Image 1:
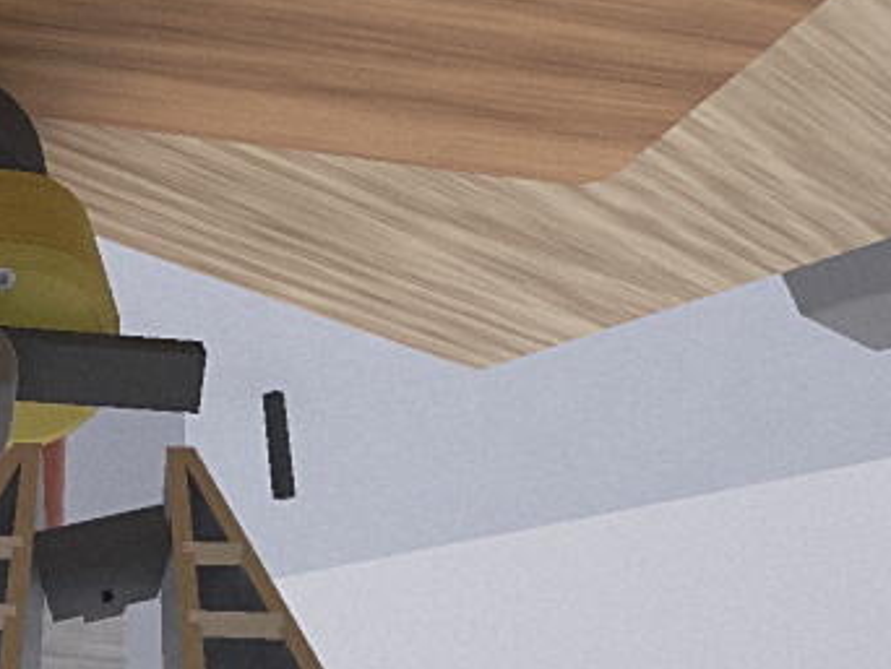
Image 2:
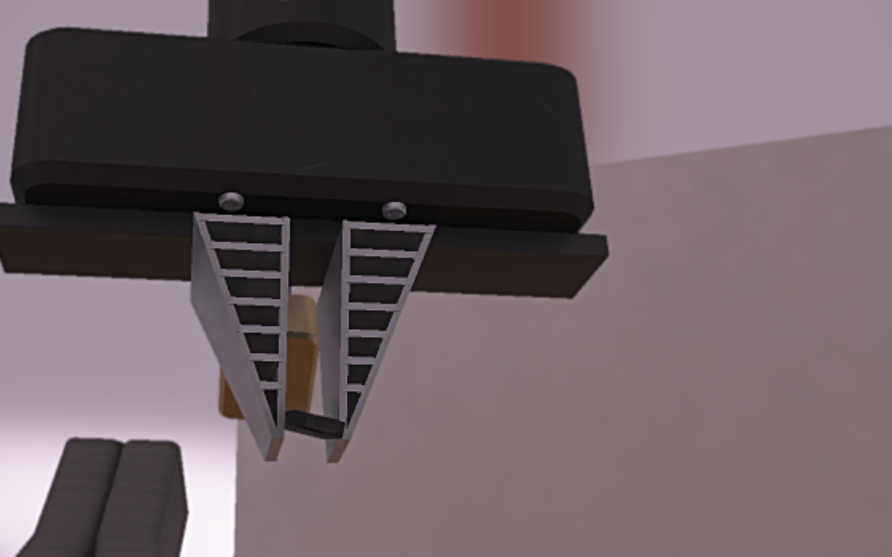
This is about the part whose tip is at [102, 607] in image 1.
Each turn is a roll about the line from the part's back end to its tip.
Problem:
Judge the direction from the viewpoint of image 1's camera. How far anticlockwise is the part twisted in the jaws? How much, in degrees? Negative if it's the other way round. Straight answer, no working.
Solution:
+12
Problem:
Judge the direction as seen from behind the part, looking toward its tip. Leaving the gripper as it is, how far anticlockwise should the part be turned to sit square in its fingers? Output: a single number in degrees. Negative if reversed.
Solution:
-12
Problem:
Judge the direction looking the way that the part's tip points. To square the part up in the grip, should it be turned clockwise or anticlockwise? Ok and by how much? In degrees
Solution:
12° clockwise
